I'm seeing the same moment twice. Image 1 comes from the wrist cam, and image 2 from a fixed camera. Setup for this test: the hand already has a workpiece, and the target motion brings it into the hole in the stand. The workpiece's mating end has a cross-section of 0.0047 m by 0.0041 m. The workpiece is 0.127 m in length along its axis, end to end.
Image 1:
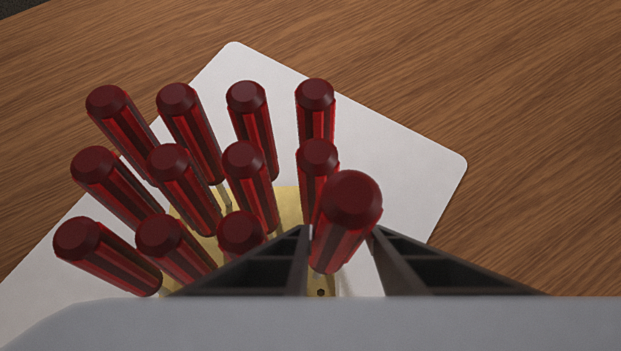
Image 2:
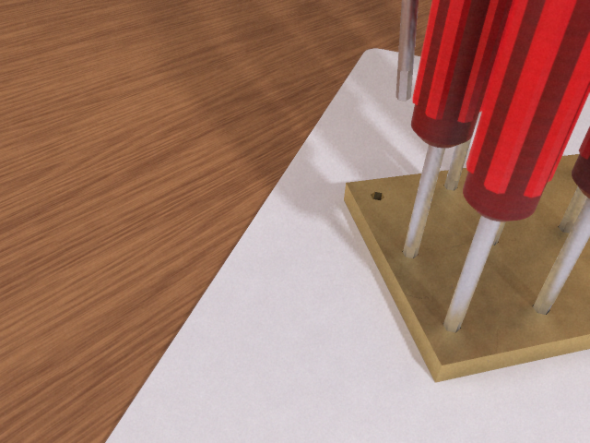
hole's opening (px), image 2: (377,196)

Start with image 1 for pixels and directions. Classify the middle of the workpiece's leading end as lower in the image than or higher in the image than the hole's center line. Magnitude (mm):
higher, 1.0 mm

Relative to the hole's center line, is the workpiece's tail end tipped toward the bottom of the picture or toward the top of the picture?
down

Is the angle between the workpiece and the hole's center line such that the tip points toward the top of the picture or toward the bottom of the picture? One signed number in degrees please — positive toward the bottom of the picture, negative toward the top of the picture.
-4
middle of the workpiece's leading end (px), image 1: (316,275)
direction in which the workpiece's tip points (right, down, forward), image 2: [0.05, 0.78, 0.63]
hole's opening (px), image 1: (320,292)
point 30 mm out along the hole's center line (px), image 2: (390,124)
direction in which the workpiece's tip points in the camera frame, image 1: [-0.08, 0.38, 0.92]
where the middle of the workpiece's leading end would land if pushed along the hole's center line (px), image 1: (317,290)
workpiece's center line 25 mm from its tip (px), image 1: (320,266)
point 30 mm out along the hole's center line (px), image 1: (320,281)
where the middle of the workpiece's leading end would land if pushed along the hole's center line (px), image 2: (384,197)
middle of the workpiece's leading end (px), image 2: (403,98)

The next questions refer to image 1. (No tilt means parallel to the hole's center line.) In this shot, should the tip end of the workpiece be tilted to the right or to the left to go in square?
It should be tilted to the right.

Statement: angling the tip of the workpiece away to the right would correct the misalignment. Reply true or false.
true

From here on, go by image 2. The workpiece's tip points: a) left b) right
b

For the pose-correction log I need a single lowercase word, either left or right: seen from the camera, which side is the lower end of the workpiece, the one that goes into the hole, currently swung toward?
right
